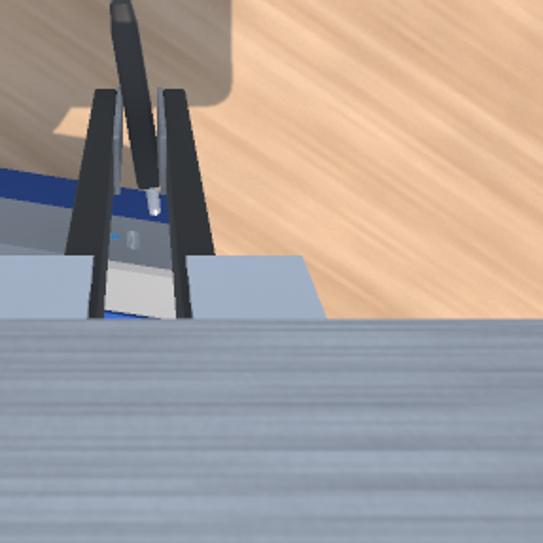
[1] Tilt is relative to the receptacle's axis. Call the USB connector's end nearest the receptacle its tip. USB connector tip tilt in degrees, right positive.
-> 19

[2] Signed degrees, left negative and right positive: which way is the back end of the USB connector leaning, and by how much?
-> -19°

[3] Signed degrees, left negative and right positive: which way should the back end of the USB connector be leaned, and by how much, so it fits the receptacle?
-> +19°

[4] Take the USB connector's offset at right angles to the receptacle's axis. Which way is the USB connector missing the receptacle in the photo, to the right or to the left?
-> It's missing it to the right.

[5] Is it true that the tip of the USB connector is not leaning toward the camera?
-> Yes

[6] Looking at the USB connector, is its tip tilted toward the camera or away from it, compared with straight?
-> away

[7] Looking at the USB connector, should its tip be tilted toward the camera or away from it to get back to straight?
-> toward
